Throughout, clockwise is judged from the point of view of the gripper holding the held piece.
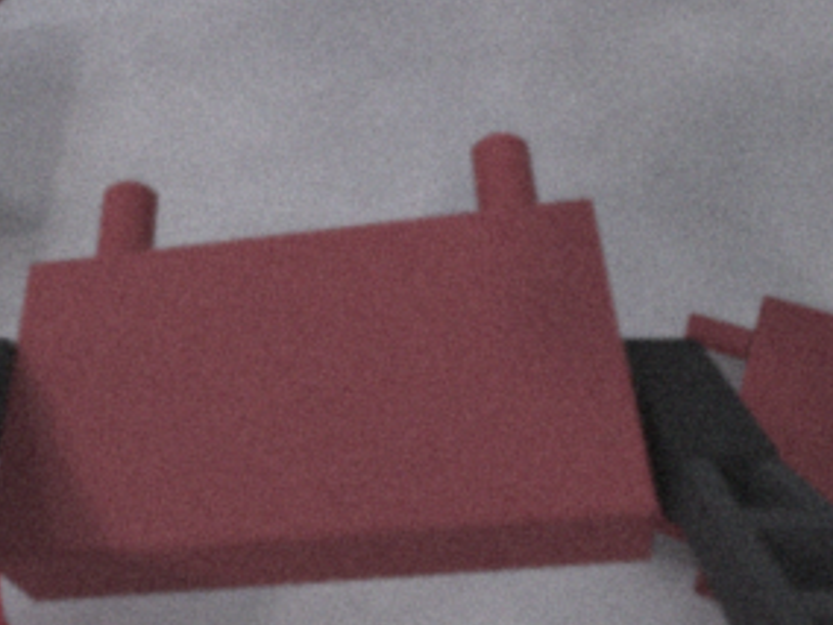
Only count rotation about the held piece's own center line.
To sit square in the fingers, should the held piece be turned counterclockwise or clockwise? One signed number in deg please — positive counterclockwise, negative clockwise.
-12.2
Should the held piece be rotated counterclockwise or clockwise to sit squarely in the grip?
clockwise
